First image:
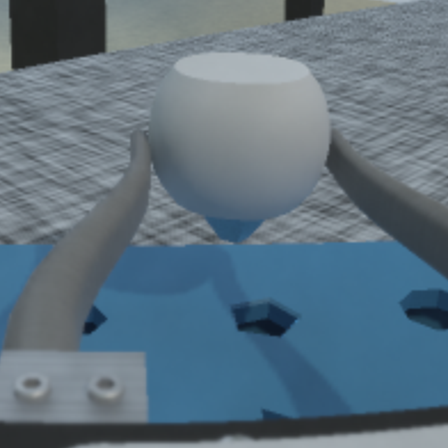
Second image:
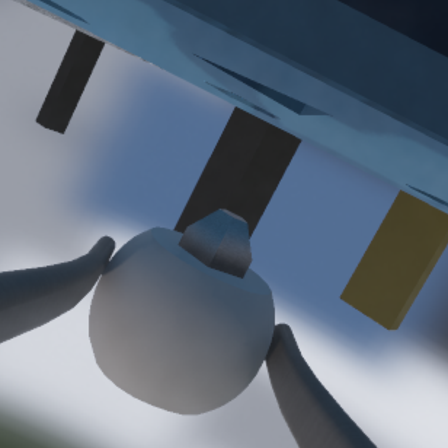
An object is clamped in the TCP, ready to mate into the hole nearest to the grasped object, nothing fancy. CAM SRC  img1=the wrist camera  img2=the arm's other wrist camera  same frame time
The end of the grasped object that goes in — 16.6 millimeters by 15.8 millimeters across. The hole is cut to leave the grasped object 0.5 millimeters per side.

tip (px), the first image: [233, 236]
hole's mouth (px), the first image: [263, 316]
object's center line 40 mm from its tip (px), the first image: [241, 80]
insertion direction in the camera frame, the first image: [0.01, 0.95, 0.33]
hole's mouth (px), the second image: [244, 101]
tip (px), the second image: [233, 215]
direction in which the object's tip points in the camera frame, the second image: [0.44, -0.88, -0.15]
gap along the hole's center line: 24 mm
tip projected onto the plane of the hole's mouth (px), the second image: [282, 121]
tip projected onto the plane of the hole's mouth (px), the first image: [228, 318]
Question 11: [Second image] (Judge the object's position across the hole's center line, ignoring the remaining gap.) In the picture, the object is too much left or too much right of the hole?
Too much right
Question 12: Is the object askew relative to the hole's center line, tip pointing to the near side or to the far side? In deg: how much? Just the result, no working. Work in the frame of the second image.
0°
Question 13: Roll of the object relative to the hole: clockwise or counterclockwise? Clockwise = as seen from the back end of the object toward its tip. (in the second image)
clockwise
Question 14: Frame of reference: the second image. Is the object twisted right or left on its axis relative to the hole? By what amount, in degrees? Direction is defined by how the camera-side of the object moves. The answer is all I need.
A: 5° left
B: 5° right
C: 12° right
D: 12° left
C
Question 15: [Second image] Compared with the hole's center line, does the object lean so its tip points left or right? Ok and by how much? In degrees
0°
